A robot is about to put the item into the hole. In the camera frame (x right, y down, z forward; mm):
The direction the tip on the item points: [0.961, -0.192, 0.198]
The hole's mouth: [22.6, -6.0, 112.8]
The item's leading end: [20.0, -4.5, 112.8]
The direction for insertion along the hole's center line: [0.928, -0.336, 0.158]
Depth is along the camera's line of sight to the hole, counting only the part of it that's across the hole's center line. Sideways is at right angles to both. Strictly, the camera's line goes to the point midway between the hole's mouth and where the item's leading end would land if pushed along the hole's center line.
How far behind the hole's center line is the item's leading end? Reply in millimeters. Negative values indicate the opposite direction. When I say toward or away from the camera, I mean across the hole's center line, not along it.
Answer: 0.5

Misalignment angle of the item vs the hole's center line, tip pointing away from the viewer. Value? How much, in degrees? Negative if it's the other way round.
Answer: 3

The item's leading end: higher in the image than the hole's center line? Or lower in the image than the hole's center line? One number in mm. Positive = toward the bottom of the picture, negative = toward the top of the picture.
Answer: 0.5

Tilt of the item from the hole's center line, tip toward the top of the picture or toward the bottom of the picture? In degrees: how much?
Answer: Down, 8 degrees
